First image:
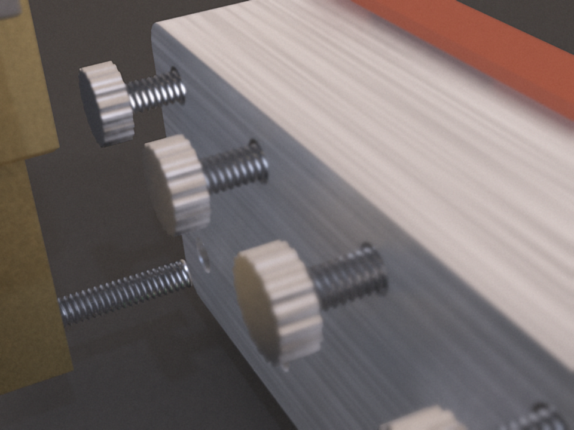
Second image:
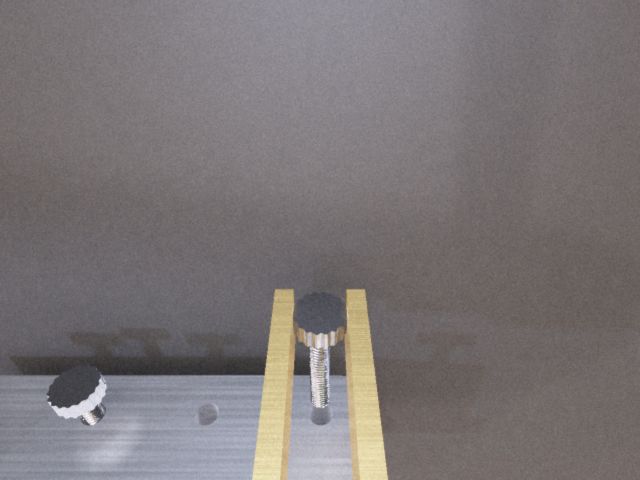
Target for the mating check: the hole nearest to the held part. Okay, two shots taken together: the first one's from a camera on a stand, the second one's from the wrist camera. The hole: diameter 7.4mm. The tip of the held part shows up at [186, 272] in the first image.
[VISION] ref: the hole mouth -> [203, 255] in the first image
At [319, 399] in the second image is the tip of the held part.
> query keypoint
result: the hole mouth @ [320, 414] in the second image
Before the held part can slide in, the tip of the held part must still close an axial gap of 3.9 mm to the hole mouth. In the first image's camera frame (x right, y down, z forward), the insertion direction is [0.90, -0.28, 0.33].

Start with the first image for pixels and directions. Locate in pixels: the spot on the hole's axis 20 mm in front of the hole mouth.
[105, 285]
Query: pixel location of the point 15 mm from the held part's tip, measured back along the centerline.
[114, 296]
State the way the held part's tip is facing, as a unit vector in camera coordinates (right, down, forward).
[0.90, -0.28, 0.33]
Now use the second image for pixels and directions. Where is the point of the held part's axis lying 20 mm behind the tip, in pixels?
[319, 362]
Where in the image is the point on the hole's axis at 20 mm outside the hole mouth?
[320, 378]
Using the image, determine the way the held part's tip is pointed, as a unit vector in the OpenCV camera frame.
[0.00, 0.78, 0.62]
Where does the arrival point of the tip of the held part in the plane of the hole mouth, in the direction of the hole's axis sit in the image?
[319, 406]
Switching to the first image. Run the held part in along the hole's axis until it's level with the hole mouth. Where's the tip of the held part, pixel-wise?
[205, 267]
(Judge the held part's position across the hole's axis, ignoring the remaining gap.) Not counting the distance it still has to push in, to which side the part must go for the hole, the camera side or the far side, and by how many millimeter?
To the camera side, 1.2 mm.
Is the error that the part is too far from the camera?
Yes
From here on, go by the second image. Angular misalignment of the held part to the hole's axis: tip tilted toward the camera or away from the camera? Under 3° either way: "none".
none
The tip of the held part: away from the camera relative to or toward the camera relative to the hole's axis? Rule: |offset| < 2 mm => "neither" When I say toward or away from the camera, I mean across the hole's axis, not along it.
away
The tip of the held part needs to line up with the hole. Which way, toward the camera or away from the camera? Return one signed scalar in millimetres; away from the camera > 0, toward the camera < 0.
-2.6
